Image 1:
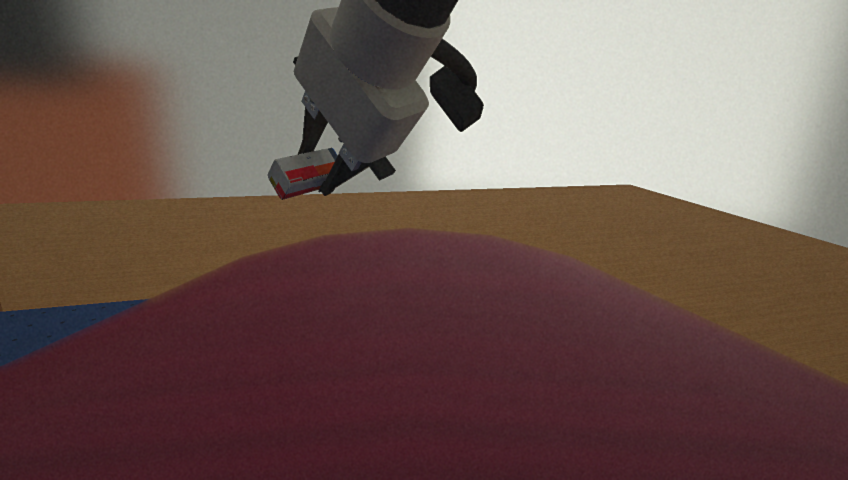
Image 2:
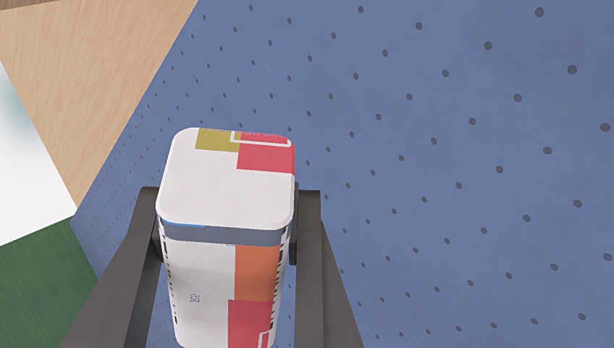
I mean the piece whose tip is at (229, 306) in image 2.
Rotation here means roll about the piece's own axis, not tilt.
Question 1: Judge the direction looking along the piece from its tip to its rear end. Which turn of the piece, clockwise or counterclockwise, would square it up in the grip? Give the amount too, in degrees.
0 deg
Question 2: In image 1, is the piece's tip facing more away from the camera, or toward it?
Toward
